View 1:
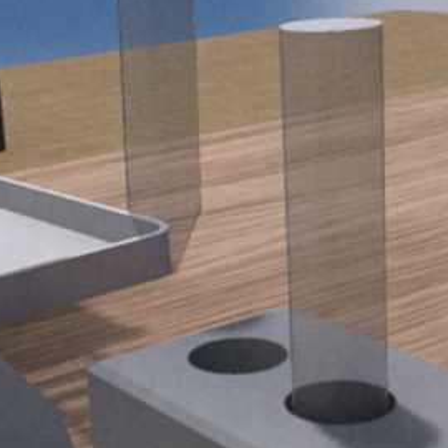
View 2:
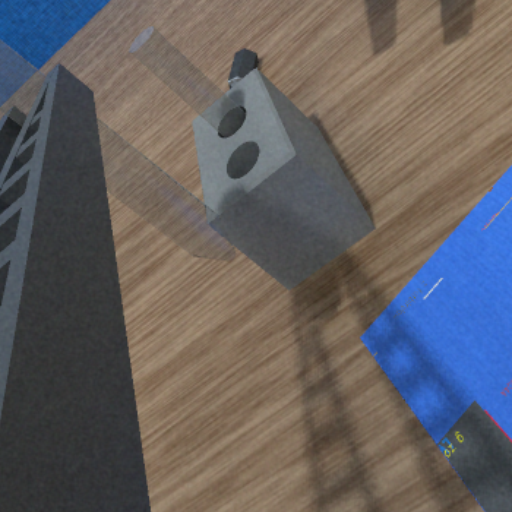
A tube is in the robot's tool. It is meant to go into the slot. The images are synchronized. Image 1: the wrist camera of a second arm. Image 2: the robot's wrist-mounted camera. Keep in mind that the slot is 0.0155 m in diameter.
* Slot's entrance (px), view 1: (237, 355)
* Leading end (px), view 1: (167, 272)
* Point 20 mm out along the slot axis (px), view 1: (231, 230)
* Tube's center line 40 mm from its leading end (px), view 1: (158, 50)
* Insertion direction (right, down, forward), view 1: [0.06, 0.96, 0.27]
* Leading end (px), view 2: (231, 255)
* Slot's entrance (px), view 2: (242, 159)
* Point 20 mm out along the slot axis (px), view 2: (205, 126)
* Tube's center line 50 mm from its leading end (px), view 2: (105, 157)
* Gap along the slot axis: 2.6 mm
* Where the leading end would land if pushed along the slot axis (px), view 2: (237, 260)
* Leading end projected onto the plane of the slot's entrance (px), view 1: (167, 286)
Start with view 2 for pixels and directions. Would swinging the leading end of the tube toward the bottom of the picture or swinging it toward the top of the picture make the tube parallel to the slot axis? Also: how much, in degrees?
Down, 1°
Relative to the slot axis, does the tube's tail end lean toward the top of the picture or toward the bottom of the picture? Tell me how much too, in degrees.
Down, 1°
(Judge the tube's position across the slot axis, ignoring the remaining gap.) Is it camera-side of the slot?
Yes.
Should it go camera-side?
No.
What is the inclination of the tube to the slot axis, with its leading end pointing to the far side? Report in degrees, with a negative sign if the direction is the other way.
-1
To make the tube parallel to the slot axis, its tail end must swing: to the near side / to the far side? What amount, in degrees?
Near side, 1°
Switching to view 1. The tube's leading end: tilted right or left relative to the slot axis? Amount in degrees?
Left, 1°
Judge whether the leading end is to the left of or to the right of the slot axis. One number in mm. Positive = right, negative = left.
-11.0
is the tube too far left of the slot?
yes
